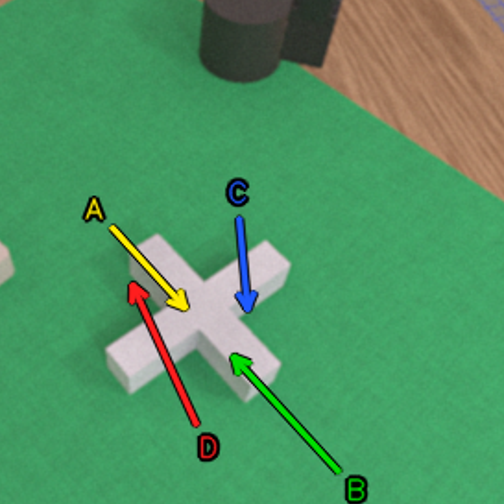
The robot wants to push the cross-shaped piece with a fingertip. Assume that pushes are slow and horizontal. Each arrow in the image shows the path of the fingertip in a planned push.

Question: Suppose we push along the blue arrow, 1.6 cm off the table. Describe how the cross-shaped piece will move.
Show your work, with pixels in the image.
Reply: The push goes from (239, 218) to (247, 308).
In the image, it goes mostly down.
The center of mass is at (199, 315). Projected to the push's height, it's at (200, 309).
The push's line passes right of the center of mass.
Pushing down, right of the center of mass, turns it clockwise.
Answer: It slides, and turns clockwise by about 35° (seen from above).
